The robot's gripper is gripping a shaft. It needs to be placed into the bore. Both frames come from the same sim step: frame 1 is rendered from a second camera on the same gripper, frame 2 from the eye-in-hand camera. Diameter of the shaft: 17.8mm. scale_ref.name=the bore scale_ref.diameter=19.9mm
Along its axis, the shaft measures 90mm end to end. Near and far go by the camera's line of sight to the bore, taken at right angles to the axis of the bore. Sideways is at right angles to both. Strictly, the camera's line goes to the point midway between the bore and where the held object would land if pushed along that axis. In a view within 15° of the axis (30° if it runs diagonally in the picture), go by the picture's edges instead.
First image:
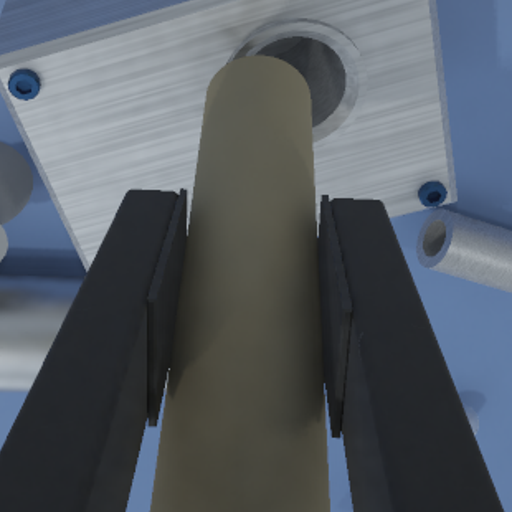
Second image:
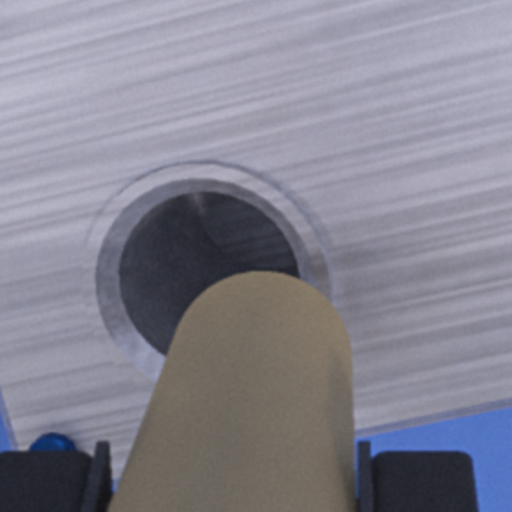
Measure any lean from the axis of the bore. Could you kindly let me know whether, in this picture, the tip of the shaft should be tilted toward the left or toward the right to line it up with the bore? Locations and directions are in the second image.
The tip should be tilted toward the right.
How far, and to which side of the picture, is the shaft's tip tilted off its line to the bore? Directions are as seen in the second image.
5° to the left
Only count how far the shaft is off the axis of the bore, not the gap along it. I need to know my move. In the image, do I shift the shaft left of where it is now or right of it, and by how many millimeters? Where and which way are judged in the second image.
Left of it, 8.6 mm
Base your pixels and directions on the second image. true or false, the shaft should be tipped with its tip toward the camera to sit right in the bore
true
